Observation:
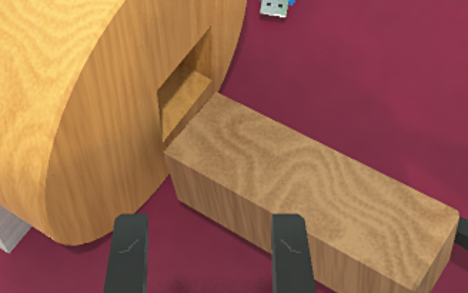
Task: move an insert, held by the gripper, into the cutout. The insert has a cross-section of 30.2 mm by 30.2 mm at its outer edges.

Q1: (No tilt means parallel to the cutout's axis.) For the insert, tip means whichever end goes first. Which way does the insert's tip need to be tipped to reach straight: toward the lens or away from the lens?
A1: Toward the lens, by 9°.
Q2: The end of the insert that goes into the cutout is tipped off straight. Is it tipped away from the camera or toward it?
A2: away
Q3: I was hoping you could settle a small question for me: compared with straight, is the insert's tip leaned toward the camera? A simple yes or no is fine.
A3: No
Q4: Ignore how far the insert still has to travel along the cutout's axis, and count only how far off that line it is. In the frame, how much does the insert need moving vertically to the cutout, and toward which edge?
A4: 18 mm, toward the top edge
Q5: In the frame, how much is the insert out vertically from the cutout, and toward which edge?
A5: 18 mm, toward the bottom edge
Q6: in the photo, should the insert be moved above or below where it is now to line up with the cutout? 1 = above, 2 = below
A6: 1
